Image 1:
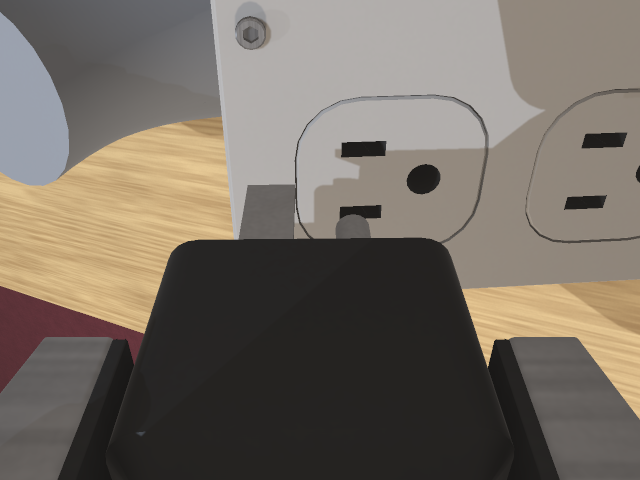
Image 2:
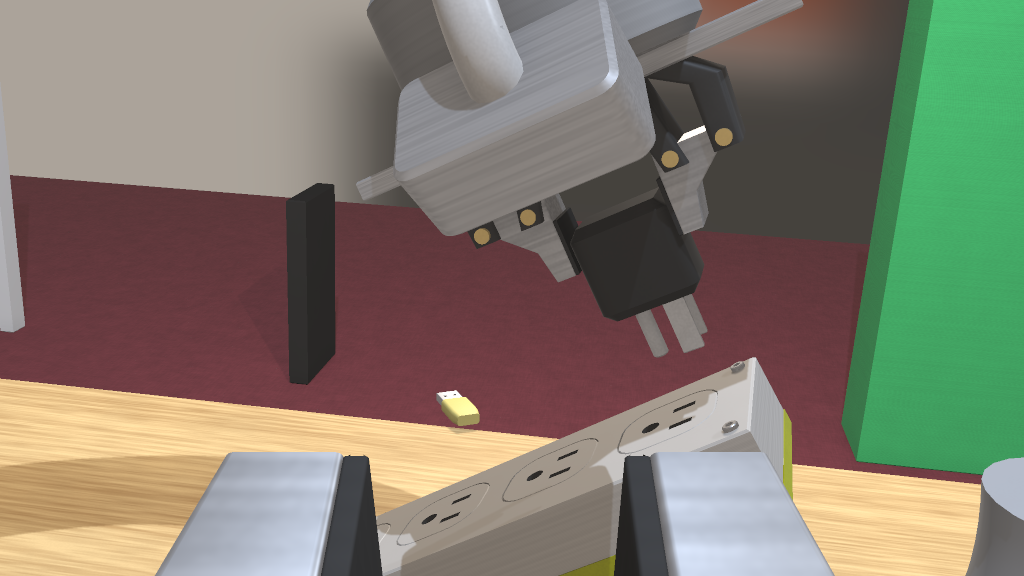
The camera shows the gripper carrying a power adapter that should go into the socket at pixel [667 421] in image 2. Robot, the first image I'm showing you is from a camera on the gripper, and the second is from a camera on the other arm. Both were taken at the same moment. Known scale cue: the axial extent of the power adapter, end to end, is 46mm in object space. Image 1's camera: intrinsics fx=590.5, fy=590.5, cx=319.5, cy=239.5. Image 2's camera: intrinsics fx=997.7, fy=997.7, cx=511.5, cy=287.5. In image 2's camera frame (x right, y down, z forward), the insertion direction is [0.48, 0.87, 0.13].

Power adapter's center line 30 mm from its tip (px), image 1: [311, 396]
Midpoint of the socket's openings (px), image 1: [390, 180]
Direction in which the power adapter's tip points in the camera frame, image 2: [0.42, 0.89, 0.15]
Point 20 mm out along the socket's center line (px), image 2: [637, 365]
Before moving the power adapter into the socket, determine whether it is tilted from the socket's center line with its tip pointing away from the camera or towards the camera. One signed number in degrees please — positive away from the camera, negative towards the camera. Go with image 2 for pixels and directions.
1
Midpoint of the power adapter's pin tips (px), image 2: [680, 347]
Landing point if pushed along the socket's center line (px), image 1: [301, 158]
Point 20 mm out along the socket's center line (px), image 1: [415, 246]
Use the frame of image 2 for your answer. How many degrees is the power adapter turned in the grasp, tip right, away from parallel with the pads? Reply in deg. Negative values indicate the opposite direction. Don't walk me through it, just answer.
1
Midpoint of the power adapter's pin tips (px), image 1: [310, 227]
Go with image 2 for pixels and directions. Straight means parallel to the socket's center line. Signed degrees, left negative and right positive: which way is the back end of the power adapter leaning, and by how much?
+4°
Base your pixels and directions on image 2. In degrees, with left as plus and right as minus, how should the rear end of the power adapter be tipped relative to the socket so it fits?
+4°
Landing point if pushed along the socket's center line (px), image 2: [712, 408]
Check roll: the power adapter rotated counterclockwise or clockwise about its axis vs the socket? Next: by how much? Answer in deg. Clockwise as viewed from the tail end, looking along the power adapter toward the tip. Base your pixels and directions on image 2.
0 degrees
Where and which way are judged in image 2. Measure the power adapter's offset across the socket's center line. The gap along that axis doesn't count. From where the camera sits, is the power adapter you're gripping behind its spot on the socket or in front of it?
In front
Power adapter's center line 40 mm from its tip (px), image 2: [625, 225]
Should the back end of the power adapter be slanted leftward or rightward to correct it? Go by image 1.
It should be slanted rightward.
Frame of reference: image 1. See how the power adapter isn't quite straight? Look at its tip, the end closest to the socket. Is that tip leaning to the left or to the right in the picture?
Right
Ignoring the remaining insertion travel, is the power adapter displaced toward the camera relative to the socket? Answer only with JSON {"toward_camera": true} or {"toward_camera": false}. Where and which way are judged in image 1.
{"toward_camera": true}
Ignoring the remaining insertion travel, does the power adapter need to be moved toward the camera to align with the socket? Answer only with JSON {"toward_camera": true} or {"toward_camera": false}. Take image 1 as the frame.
{"toward_camera": false}
